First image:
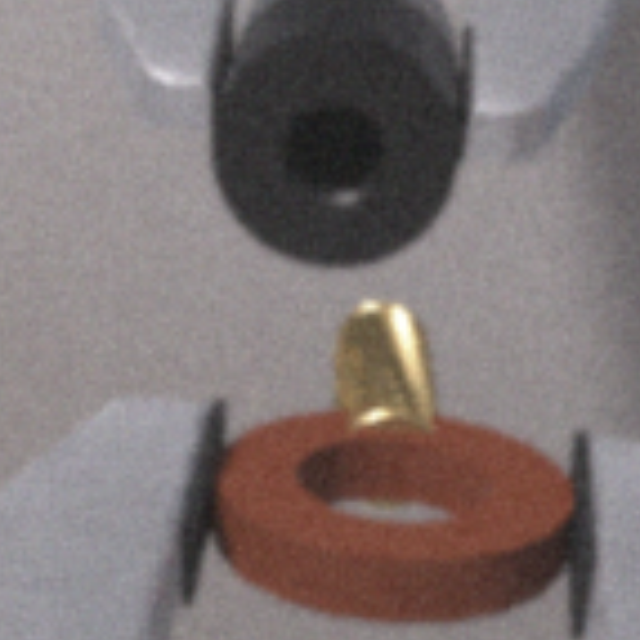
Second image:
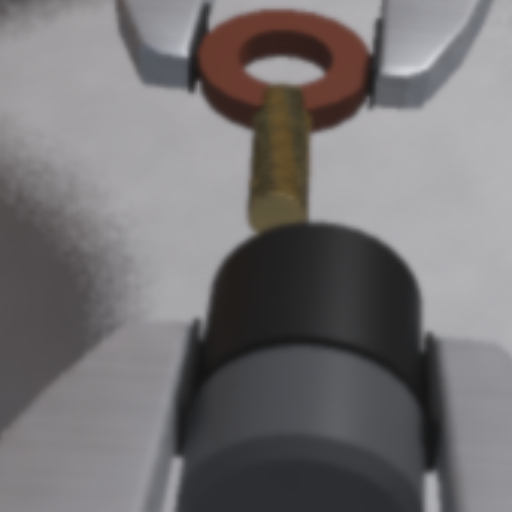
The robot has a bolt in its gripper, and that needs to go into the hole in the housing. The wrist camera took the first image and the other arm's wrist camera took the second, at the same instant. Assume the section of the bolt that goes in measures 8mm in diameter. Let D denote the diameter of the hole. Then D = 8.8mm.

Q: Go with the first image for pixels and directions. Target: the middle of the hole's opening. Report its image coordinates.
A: (334, 153)
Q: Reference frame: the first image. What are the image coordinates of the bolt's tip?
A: (382, 345)
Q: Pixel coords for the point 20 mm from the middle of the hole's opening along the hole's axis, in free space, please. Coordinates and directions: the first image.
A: (324, 233)
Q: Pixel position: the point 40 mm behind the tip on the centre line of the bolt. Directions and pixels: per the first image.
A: (395, 562)
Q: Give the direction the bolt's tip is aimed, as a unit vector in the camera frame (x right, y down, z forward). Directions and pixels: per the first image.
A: [-0.03, -0.39, 0.92]
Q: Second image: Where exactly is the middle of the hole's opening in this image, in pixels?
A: (315, 306)
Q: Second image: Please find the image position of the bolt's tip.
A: (277, 219)
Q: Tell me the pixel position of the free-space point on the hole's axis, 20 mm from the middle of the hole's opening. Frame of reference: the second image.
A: (323, 198)
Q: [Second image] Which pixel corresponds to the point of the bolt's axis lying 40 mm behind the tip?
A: (286, 39)
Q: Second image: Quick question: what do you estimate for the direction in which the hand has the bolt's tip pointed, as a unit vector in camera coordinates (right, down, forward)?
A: [-0.02, 0.72, -0.69]
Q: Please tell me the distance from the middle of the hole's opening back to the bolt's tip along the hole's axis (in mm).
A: 25.1 mm
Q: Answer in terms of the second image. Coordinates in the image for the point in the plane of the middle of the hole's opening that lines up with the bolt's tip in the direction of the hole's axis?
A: (262, 352)
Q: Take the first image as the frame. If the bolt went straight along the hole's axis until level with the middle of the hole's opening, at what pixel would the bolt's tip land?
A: (388, 233)
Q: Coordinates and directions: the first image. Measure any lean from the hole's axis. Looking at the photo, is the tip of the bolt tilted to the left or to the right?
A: To the left.
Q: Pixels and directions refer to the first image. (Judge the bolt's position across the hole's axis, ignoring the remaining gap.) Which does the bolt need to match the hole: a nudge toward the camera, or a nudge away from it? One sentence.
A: It needs a nudge toward the camera.
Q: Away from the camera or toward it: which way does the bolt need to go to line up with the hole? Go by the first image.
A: toward
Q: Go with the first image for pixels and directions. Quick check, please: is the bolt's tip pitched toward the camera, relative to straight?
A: No
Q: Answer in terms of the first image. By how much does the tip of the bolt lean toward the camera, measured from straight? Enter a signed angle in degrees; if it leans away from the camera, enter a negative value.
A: -5°
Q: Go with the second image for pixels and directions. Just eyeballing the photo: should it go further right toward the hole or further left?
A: It should go further right.
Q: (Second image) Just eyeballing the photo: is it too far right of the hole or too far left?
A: It's too far left.
